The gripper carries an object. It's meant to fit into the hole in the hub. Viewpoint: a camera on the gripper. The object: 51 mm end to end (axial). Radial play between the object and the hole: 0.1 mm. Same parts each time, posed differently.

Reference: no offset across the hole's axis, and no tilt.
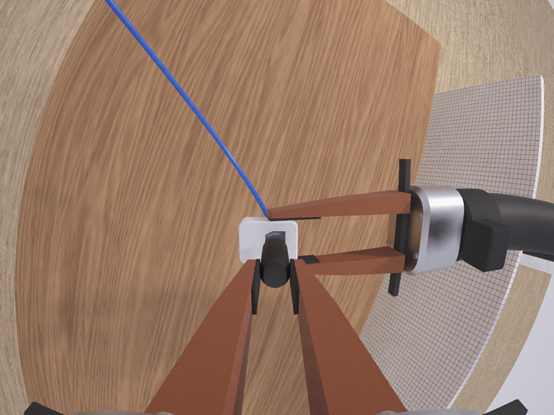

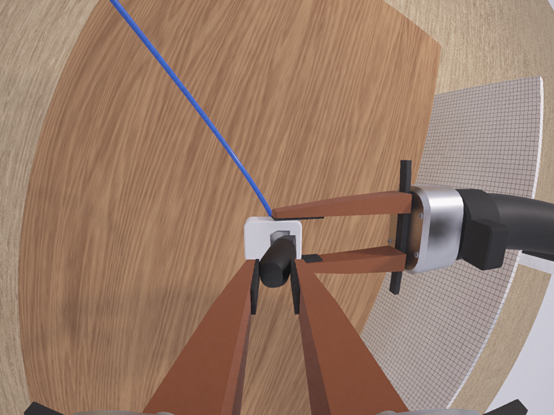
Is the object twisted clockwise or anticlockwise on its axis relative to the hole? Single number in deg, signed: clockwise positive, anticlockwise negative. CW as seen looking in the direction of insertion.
-3

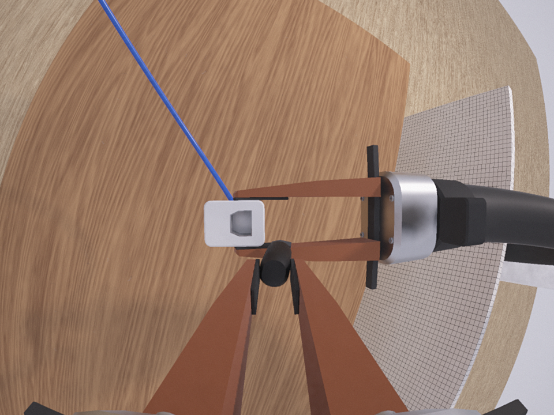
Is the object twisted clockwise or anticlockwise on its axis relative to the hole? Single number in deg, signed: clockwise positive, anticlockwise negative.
+12

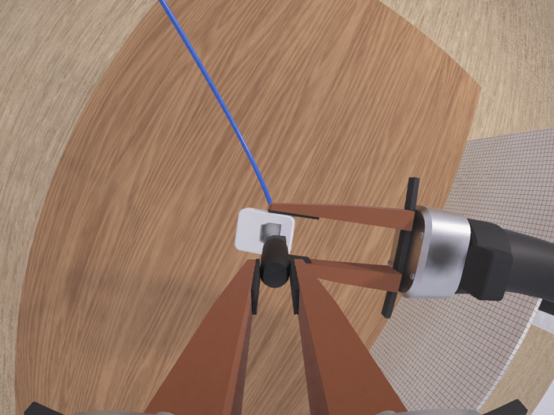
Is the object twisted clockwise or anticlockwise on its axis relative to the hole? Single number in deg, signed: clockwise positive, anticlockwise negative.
-3
